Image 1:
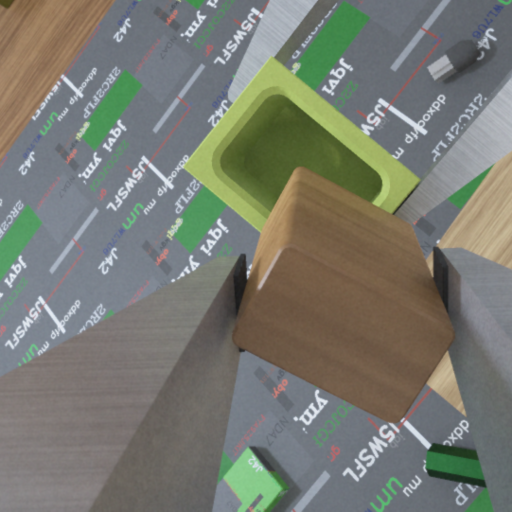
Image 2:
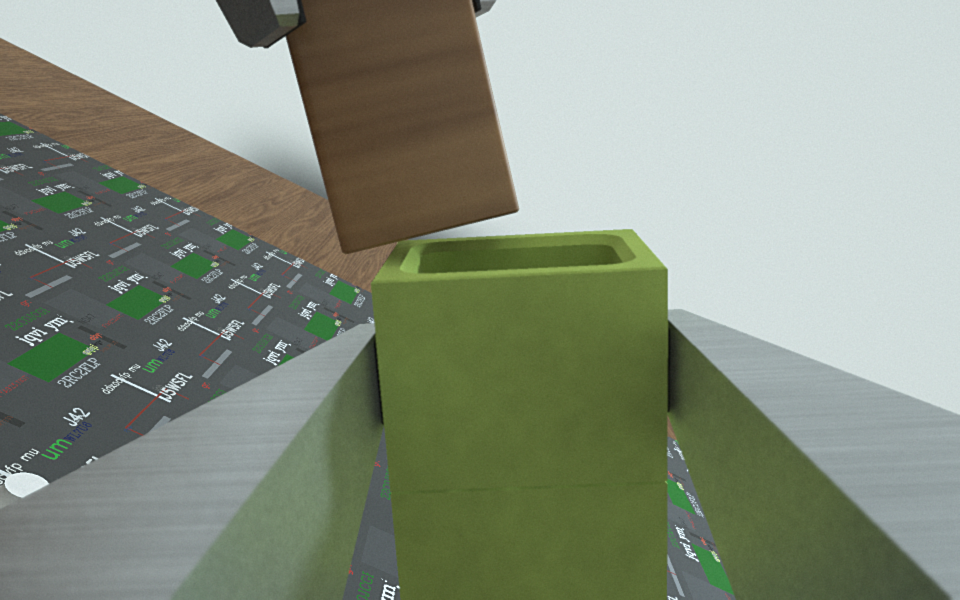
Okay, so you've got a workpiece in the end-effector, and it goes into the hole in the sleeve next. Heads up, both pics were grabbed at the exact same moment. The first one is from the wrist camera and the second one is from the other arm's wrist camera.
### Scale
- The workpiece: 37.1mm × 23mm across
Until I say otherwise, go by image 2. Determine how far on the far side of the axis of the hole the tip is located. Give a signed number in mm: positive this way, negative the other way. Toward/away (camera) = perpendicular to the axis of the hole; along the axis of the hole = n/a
6.2
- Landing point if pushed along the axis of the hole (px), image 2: (430, 251)
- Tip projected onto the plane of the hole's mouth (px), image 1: (337, 229)
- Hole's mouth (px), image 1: (299, 173)
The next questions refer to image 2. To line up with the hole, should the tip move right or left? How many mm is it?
18.2 mm right
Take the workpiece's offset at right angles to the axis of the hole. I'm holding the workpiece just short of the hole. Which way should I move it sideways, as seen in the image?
Right.
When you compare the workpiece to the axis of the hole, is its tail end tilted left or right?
Left
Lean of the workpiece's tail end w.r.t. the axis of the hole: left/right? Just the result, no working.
Left
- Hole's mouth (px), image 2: (516, 252)
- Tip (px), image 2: (429, 231)
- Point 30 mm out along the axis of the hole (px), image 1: (287, 174)
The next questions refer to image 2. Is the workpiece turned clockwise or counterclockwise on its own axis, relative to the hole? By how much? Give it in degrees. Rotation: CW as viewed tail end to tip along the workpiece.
10° counterclockwise
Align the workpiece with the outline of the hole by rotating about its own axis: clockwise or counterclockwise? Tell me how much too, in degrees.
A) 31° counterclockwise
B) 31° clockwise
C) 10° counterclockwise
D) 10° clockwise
D
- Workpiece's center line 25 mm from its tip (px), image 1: (338, 258)
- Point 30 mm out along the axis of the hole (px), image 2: (509, 104)
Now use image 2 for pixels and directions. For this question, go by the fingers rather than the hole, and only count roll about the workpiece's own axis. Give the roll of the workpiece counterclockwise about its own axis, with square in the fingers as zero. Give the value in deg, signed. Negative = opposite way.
-31
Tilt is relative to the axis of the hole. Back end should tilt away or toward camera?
toward
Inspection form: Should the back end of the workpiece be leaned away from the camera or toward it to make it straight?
The back end should be leaned 7° toward the camera.
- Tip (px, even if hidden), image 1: (337, 230)
